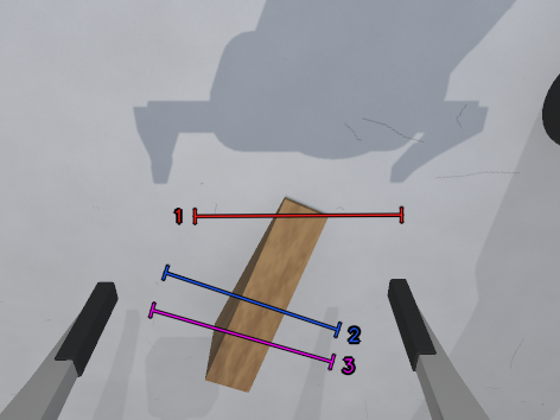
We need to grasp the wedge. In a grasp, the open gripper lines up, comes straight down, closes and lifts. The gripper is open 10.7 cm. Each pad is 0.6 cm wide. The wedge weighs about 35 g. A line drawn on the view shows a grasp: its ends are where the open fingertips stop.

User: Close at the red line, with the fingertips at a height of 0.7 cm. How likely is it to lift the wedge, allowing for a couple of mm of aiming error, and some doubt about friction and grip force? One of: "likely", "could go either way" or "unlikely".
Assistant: unlikely
